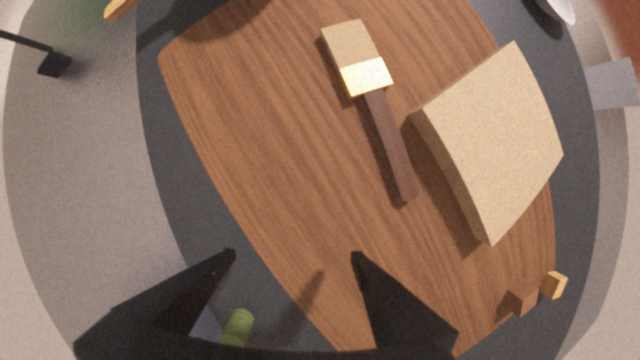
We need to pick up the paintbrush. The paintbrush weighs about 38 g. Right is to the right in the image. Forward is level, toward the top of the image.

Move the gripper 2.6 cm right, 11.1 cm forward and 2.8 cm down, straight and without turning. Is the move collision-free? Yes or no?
Yes
